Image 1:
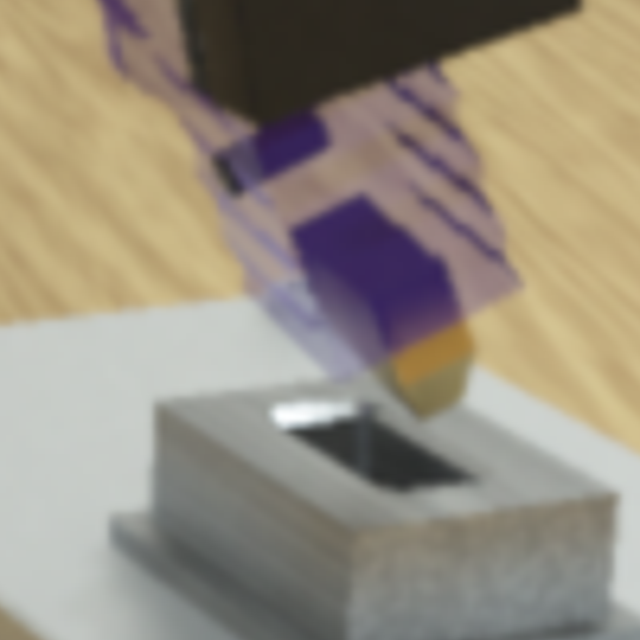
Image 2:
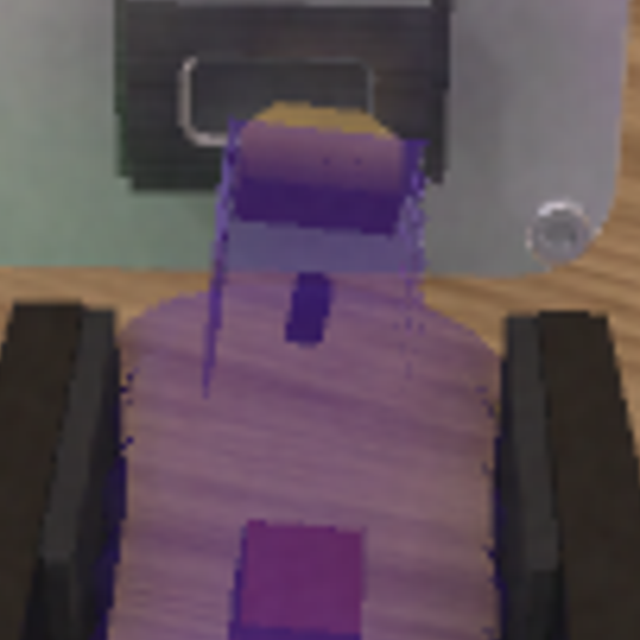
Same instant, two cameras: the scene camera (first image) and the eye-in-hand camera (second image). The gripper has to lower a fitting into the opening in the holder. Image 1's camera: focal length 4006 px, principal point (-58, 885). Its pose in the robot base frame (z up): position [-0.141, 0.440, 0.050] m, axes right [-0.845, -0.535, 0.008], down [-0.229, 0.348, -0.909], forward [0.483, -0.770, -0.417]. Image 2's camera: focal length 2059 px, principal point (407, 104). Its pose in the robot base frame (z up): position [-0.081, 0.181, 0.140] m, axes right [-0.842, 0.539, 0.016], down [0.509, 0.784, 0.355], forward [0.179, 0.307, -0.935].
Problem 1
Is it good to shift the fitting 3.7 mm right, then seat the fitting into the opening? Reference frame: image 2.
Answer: No. That move goes the wrong way. Swing the fitting's tail end 24.4° closer to the camera, pivoting on its tip. Twist it 7.6° counterclockwise, as seen from its tail end. Shift the fitting 3.7 mm left. Then push it straight in.

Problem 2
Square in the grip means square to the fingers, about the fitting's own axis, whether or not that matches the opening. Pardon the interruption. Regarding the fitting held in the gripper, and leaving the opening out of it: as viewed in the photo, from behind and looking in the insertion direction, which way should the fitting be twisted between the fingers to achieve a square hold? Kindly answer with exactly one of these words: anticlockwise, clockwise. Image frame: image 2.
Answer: anticlockwise

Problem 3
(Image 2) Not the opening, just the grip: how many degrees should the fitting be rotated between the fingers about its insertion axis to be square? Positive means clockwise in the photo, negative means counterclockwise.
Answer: -7.6°
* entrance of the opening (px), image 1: (379, 444)
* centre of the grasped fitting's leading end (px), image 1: (417, 387)
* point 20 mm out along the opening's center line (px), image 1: (398, 119)
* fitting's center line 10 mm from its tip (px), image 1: (364, 245)
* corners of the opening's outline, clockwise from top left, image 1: (270, 415), (369, 402), (493, 475), (390, 490)
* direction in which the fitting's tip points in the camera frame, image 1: [0.37, 0.76, 0.53]
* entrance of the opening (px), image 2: (278, 101)
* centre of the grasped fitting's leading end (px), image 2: (320, 120)
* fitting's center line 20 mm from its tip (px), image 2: (313, 304)
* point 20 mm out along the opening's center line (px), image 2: (267, 193)
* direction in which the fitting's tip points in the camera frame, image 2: [0.00, -0.71, 0.70]
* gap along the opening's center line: 4.7 mm
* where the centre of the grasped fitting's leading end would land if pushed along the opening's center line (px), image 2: (322, 100)
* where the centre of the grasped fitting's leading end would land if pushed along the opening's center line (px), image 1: (413, 462)

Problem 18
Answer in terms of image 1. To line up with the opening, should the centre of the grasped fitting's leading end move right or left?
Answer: left

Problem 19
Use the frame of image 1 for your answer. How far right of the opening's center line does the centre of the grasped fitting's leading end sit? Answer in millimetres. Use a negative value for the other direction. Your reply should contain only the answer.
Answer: 2.1

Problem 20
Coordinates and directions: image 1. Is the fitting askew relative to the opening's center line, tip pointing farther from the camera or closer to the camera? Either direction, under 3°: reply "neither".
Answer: farther

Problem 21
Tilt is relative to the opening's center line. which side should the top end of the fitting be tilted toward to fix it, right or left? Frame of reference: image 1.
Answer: right

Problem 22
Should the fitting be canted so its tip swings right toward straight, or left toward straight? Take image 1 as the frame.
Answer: Left
